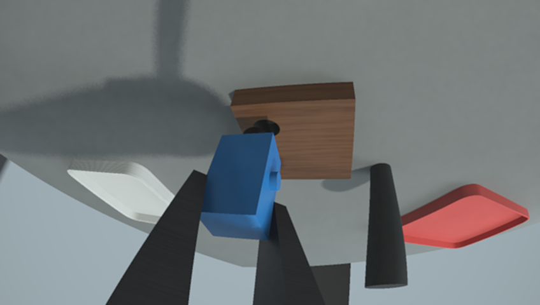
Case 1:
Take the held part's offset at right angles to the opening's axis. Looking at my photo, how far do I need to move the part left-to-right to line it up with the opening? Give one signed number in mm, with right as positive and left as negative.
+5 mm
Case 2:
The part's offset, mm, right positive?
-5 mm
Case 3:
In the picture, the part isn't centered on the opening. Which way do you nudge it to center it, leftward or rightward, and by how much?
Rightward, 5 mm
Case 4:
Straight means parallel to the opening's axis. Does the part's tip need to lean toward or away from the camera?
It needs to lean toward the camera.
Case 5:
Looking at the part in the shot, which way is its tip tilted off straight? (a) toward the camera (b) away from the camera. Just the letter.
b
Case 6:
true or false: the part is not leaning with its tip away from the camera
false
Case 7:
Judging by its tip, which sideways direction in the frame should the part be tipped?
Left
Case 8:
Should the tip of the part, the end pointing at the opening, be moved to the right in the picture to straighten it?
No
